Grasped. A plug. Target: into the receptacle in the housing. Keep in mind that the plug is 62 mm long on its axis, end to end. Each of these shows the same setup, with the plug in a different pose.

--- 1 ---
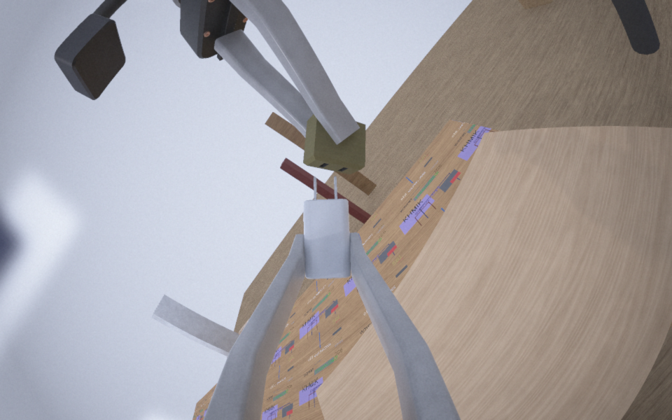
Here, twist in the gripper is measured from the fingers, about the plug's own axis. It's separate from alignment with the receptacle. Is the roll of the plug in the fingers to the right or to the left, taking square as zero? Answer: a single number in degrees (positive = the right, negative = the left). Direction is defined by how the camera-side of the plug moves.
0.0
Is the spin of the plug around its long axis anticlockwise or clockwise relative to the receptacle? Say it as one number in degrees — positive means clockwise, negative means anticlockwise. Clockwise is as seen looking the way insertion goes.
-26.7
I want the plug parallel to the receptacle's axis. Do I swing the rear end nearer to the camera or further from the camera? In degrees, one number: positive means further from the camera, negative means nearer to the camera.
-2.0
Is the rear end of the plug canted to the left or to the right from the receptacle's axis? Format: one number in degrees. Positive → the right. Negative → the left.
5.2
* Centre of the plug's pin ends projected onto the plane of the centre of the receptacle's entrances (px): [325, 172]
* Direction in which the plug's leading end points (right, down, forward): [-0.03, -0.99, 0.11]

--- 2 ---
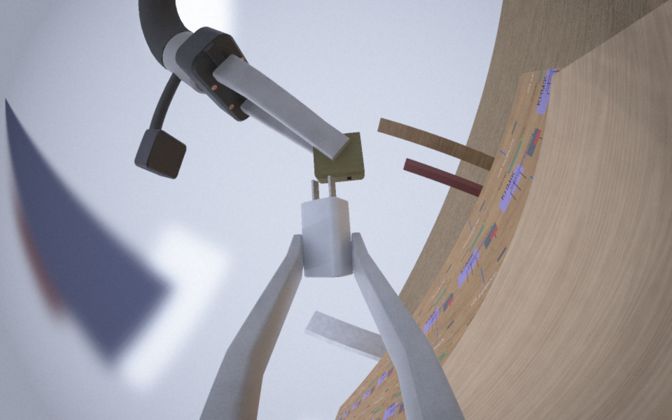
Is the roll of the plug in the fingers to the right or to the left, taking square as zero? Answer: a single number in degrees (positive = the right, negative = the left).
-31.4
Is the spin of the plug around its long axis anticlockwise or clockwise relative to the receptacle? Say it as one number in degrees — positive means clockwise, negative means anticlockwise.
-24.3
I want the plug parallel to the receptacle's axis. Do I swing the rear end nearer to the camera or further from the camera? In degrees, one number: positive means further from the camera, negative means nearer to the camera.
0.6
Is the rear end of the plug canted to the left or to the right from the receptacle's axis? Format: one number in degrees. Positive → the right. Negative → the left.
-0.7
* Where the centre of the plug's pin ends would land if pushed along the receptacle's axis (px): [322, 175]
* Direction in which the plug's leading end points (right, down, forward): [-0.06, -0.98, 0.17]

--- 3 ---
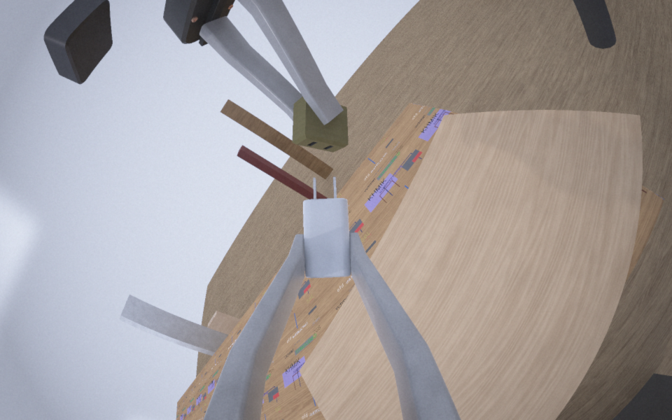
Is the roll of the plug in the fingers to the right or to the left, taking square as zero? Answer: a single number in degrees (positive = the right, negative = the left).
0.0
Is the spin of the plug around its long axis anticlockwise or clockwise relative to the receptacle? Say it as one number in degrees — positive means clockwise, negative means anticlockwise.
-36.1
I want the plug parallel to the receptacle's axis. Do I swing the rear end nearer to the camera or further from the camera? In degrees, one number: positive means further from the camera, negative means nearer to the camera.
4.2
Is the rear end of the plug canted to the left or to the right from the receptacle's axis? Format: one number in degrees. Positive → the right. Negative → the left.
1.5
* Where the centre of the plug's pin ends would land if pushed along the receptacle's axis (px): [324, 147]
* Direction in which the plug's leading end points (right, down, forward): [-0.04, -0.99, 0.16]
